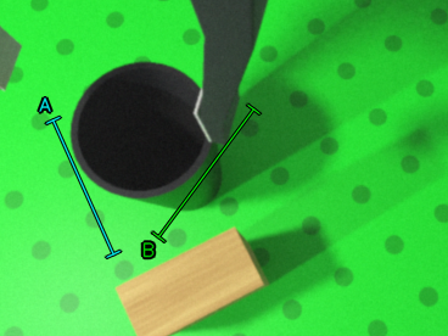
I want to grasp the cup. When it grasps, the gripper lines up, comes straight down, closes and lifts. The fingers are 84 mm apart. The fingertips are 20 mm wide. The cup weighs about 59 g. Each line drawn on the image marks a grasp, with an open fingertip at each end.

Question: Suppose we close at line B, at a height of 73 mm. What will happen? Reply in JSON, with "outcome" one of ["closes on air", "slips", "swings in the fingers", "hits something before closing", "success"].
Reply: {"outcome": "slips"}
